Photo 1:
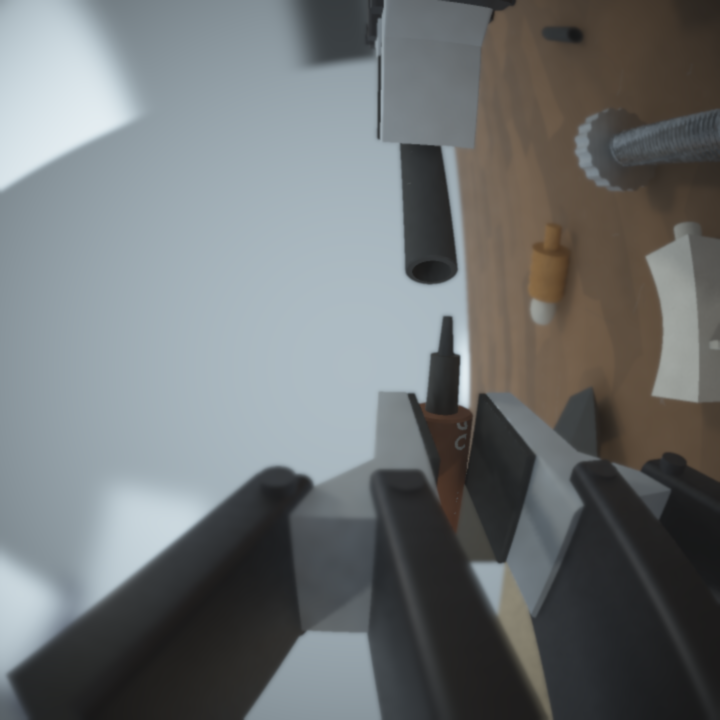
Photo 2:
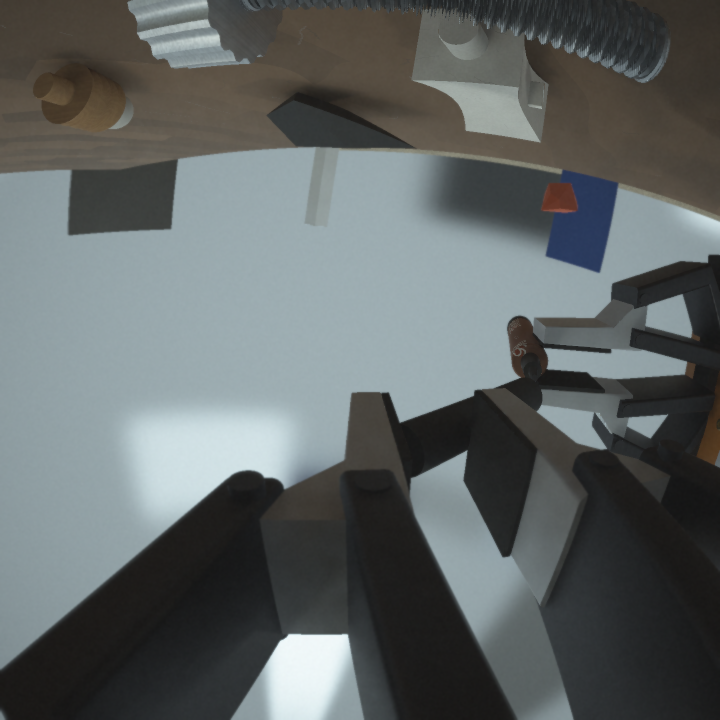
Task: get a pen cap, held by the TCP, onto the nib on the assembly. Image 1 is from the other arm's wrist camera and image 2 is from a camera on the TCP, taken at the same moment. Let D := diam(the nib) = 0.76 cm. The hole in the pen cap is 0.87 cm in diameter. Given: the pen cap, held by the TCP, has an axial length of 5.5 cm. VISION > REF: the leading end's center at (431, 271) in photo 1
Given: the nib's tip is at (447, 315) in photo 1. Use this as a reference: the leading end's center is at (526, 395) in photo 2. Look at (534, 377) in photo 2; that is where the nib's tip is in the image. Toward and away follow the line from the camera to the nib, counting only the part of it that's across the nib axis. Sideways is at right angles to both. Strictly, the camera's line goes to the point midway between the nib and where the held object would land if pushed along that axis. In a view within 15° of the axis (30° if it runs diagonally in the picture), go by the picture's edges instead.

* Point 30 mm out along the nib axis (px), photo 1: (450, 179)
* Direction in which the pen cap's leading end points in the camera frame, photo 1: [-0.04, 0.94, -0.33]
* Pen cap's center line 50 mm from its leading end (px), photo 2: (420, 444)
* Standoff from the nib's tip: 9.5 mm
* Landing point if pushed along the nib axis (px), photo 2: (524, 386)
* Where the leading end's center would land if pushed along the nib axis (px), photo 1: (430, 314)

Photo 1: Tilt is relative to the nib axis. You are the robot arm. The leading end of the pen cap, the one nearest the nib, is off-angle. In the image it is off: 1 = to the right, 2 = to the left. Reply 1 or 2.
1

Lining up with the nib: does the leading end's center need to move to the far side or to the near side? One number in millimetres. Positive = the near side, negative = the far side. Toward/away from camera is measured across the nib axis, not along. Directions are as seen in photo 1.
2.3

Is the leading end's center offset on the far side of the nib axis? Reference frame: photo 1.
Yes

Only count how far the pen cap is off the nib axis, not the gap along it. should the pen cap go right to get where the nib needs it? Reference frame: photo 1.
yes

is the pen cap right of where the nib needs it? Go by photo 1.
no

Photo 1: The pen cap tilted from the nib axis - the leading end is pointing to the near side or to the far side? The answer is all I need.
Near side

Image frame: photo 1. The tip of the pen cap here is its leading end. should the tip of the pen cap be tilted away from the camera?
yes

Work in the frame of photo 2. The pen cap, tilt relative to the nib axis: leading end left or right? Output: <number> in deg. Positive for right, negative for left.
28.3

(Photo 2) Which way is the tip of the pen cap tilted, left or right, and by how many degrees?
Right, 28.3 degrees
